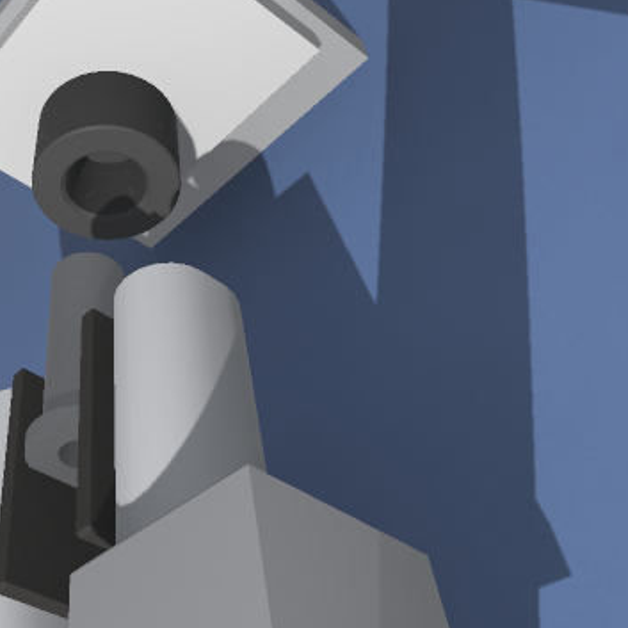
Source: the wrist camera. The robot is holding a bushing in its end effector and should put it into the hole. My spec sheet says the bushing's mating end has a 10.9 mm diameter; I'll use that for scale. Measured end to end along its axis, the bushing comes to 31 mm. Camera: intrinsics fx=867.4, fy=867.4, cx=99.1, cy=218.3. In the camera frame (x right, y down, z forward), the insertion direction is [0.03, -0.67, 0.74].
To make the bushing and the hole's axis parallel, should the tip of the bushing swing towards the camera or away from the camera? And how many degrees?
towards, 2°
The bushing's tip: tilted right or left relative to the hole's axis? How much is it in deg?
left, 1°
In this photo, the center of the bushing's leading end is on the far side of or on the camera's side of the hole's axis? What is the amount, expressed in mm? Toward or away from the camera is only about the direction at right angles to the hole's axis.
0 mm
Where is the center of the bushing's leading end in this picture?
(87, 278)
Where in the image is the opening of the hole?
(106, 187)
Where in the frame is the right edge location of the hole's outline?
(147, 189)
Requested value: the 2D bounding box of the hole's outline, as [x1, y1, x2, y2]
[65, 154, 147, 217]
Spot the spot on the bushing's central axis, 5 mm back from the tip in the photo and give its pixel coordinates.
(87, 302)
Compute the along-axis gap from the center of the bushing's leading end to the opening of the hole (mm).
22 mm
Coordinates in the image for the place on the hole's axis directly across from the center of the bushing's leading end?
(103, 280)
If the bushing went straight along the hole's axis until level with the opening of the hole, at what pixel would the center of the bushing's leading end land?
(92, 186)
